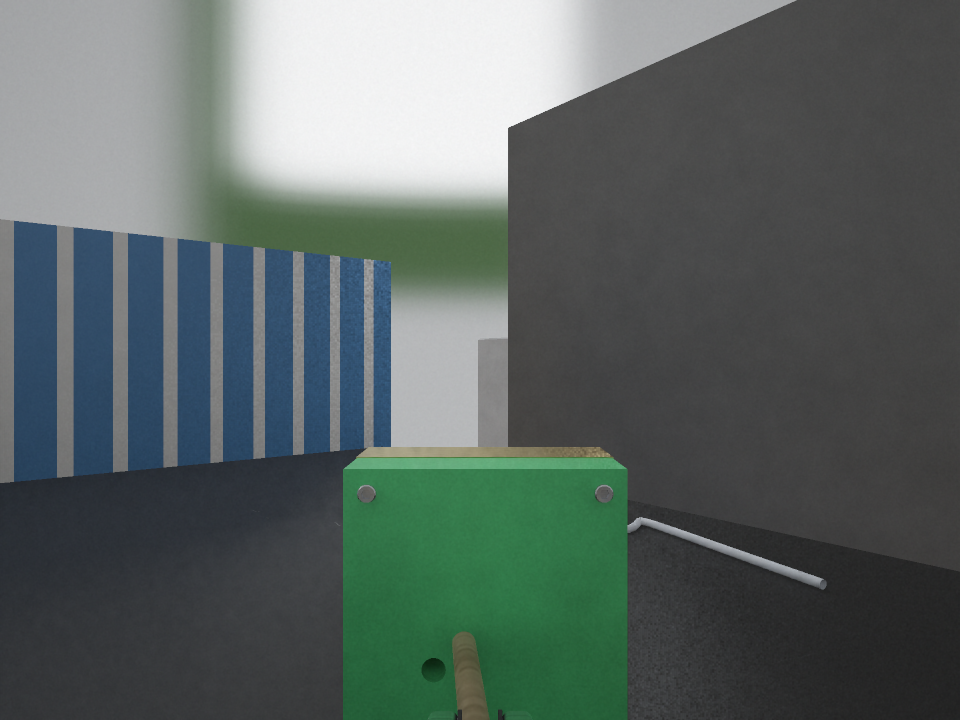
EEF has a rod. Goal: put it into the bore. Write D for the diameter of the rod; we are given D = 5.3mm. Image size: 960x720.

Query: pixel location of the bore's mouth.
(433, 670)
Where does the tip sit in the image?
(463, 643)
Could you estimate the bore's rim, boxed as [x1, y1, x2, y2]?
[421, 658, 445, 682]
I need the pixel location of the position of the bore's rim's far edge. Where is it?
(432, 682)
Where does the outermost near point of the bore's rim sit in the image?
(434, 658)
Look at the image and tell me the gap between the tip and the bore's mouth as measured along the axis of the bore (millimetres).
2
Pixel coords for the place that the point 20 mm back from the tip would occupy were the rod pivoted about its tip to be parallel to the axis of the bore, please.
(461, 689)
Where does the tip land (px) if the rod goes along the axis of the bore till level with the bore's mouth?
(463, 640)
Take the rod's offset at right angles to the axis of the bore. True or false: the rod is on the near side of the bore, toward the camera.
True
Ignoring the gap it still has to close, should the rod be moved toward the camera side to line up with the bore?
No
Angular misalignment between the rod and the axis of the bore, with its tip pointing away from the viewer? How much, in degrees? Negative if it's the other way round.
3.6
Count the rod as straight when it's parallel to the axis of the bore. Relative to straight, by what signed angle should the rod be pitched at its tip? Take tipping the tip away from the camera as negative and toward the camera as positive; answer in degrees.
+3.6°
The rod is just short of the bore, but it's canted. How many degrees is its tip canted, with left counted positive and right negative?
+4.1°
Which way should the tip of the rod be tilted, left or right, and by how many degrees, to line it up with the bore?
Right, 4.1 degrees
